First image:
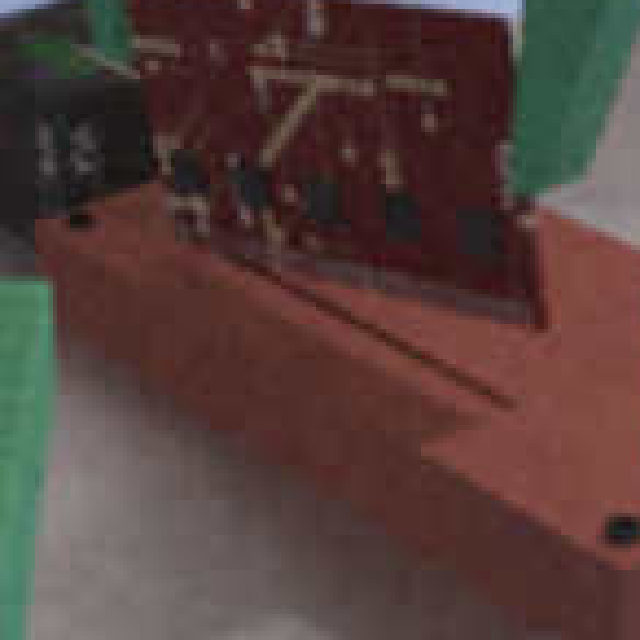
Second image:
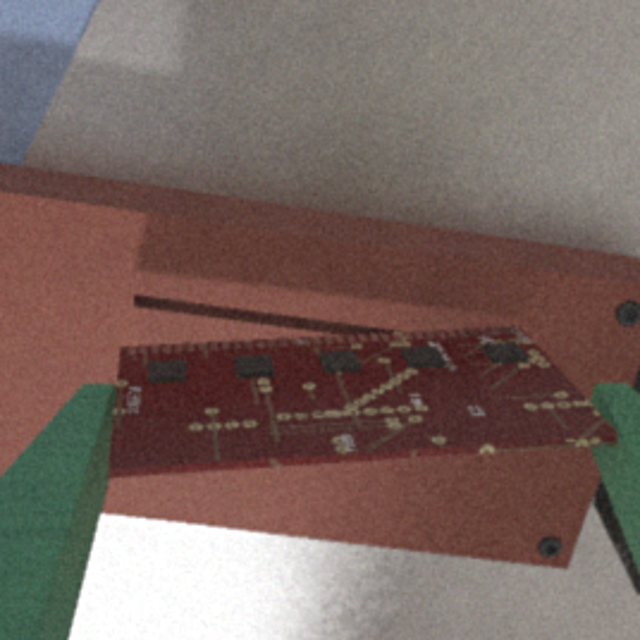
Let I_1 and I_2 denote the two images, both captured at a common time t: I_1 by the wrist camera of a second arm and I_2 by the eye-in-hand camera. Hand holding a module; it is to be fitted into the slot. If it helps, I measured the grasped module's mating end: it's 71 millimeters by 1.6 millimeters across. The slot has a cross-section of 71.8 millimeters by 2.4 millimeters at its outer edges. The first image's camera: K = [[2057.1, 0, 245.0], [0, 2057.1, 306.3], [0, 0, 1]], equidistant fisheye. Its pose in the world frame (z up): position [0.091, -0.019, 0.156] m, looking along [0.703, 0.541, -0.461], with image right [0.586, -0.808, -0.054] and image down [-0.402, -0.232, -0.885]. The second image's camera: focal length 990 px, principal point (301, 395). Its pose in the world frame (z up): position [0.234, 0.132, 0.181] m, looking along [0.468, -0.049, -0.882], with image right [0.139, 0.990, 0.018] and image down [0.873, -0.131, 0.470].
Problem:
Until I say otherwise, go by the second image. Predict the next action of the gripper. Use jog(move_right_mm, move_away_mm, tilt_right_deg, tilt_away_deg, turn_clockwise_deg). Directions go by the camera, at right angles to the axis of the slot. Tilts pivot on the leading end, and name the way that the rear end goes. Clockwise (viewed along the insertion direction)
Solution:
jog(1.6, 0.4, -7, 3, 9)
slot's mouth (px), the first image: (341, 314)
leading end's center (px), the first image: (348, 283)
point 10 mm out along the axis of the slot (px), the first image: (339, 252)
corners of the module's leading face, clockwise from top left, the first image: (180, 245), (188, 241), (541, 327), (534, 332)
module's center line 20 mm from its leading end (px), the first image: (325, 154)
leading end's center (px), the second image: (324, 339)
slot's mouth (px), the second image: (331, 327)
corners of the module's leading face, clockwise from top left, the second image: (128, 345), (511, 325), (510, 334), (129, 354)
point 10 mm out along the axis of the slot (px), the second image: (334, 351)
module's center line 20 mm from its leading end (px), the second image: (342, 385)
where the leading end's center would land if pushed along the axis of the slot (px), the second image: (322, 326)
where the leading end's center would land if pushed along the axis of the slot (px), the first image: (349, 318)
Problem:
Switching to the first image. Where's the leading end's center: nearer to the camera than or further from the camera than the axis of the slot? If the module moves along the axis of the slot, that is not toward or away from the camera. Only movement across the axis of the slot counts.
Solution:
nearer
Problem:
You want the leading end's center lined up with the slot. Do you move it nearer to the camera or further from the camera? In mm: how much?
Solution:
1 mm further
